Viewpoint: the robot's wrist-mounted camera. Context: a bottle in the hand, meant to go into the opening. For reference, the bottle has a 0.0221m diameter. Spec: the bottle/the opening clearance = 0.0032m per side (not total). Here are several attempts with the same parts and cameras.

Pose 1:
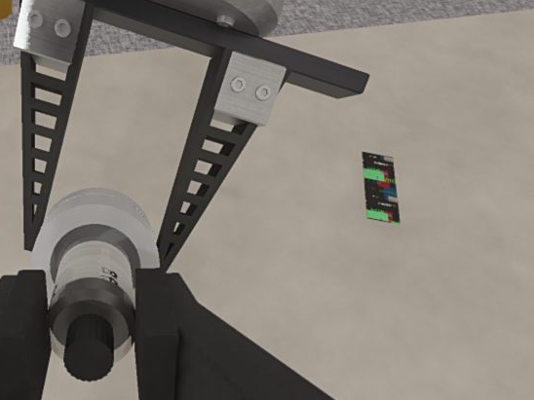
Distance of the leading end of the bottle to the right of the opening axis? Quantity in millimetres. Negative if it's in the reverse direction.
0.0

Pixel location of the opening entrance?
[95, 268]

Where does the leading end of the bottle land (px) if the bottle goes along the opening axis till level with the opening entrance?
[95, 268]

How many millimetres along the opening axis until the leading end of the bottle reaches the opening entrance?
0.2 mm

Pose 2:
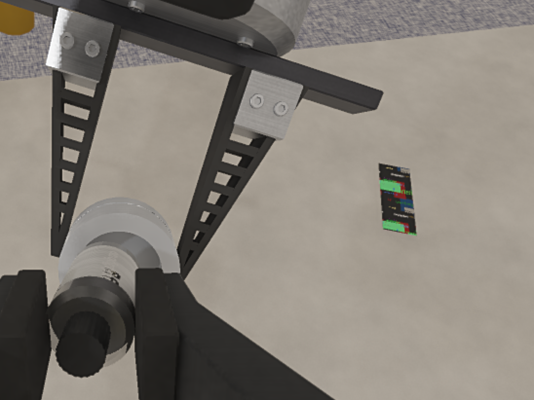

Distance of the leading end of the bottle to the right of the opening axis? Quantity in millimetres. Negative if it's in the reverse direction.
-4.0

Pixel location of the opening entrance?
[118, 273]

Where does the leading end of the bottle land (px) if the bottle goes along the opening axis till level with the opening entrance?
[107, 265]

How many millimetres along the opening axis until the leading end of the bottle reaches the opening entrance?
8.0 mm

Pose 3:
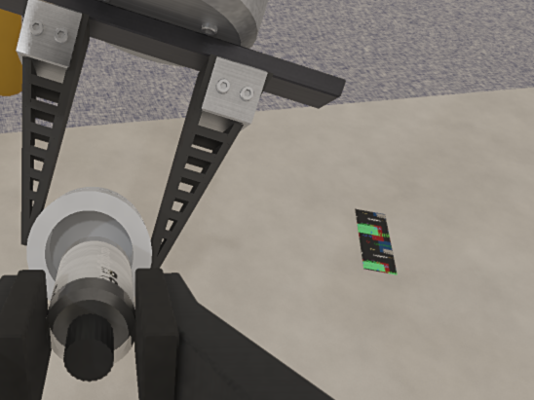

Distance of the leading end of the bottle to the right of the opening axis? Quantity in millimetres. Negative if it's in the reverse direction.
2.2

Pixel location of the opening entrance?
[89, 255]

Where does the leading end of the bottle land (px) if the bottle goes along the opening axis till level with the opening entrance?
[95, 265]

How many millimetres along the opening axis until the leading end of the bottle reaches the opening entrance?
Can't tell exactly from nearly end-on: roughly 0 to 9 mm. A side view would settle it.
